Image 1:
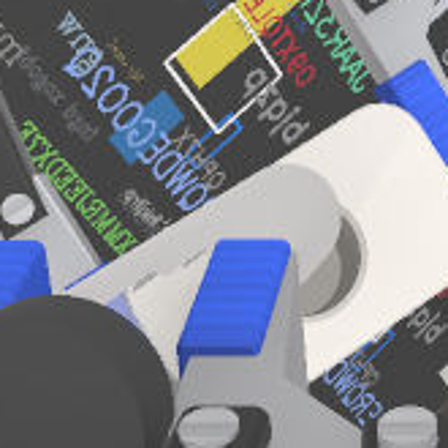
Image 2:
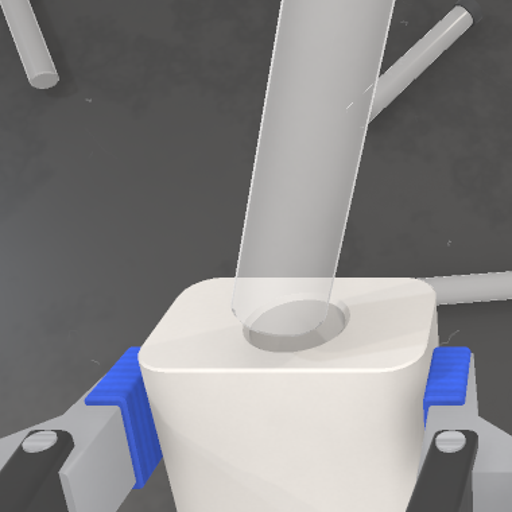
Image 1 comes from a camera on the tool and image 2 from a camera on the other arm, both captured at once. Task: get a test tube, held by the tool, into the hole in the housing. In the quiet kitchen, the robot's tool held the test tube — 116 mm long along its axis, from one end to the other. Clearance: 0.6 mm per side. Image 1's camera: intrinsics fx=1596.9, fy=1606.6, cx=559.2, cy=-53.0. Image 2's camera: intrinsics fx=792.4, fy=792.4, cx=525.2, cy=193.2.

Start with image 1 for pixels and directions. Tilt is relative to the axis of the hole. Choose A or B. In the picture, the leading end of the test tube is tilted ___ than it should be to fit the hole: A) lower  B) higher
B
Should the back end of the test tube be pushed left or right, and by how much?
Right, 11°
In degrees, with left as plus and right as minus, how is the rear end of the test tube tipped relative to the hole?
+11°
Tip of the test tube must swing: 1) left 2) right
1
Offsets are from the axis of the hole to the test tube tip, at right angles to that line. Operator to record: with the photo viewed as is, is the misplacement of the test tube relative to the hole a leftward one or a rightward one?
Leftward
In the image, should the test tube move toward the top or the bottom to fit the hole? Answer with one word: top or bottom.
bottom
